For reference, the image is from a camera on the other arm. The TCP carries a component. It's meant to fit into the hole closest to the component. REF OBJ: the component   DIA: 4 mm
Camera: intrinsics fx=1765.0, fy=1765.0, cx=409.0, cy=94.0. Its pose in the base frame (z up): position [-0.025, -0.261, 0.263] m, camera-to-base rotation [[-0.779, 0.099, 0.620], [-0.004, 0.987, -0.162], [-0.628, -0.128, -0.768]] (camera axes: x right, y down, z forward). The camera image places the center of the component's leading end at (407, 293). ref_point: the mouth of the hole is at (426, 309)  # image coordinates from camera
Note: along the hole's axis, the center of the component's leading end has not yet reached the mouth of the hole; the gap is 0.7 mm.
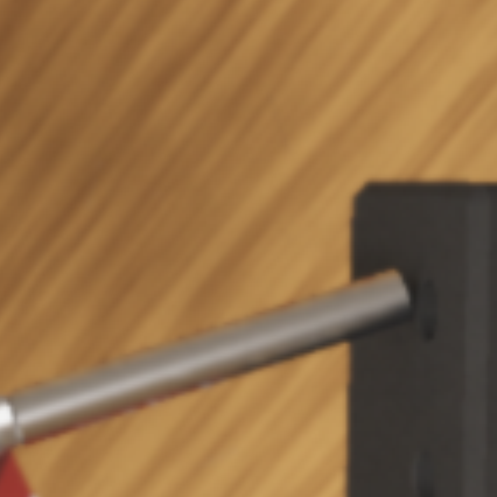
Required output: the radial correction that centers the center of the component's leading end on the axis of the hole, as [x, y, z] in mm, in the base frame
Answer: [-1.8, 1.2, 1.1]
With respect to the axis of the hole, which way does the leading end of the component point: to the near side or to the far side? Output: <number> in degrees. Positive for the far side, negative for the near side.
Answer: -8
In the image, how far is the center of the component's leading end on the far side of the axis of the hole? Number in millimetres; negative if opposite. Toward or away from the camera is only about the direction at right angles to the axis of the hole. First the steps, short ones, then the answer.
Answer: Leading end at (407, 293), hole at (426, 309)
Gap along the axis ≈ 0.7 mm
Pushed straight in, it lands at (415, 293)
Its miss has a component of 10.4 px to the far side
Scale that way ≈ 4.82 px/mm
Offset = 10.4 / 4.82 = 2.2 mm
Answer: 2.2
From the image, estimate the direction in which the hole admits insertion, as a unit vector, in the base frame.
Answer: [-0.52, -0.02, -0.86]
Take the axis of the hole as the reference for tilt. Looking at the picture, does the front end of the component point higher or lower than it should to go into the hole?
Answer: higher
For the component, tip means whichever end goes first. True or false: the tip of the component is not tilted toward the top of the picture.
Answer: False
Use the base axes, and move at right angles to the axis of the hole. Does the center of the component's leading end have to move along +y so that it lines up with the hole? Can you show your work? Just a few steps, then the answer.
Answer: Move toward the bottom of the picture ≈ 1.1 mm, along [0.02, 1.00, -0.04]
Move to the far side ≈ -2.2 mm, along [0.86, -0.04, -0.51]
y: 1.1 × 1.0 + -2.2 × -0.04 = 1.2 mm
Answer: Yes
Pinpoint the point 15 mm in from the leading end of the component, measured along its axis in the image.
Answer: (210, 356)
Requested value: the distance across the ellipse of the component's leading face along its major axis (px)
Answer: 44
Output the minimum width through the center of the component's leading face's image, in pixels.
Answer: 9
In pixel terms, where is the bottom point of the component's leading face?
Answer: (413, 314)
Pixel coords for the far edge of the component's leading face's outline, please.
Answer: (402, 293)
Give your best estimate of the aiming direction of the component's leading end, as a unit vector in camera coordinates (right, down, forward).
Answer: [0.93, -0.27, 0.24]
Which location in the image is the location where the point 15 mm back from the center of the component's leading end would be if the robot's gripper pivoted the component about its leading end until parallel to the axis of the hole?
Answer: (206, 294)
